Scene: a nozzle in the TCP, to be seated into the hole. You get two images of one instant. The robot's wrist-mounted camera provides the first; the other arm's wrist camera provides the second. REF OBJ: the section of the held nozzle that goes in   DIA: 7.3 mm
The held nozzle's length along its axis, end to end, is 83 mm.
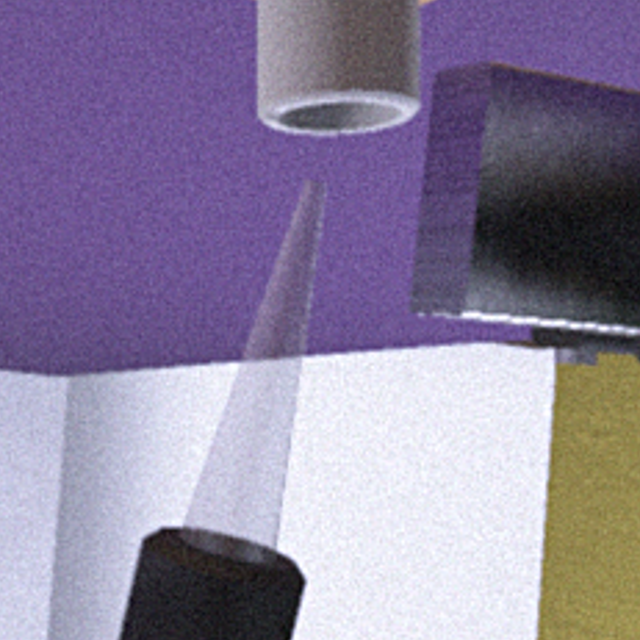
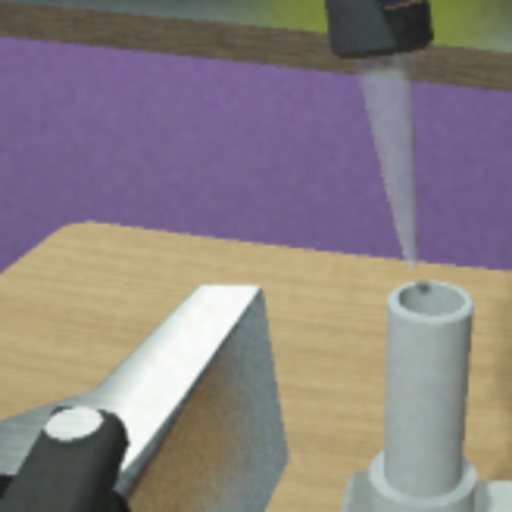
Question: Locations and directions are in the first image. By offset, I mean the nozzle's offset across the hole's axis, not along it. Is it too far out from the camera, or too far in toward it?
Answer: Too far out from the camera, 2 mm.

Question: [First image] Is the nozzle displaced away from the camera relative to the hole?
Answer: Yes

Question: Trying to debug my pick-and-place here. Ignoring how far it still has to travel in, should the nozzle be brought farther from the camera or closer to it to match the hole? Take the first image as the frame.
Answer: Closer

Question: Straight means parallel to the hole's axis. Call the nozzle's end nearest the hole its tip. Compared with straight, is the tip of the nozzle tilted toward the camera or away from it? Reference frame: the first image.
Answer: The tip is tilted 6° toward the camera.

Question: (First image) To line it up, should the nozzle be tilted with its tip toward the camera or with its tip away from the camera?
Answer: Tilt it 6° with its tip away from the camera.

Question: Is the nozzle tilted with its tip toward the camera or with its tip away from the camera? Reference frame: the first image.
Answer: It's tilted 6° with its tip toward the camera.

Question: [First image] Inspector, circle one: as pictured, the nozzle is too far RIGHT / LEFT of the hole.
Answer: Left

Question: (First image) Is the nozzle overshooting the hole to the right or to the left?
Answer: left

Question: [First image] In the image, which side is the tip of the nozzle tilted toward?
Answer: Right
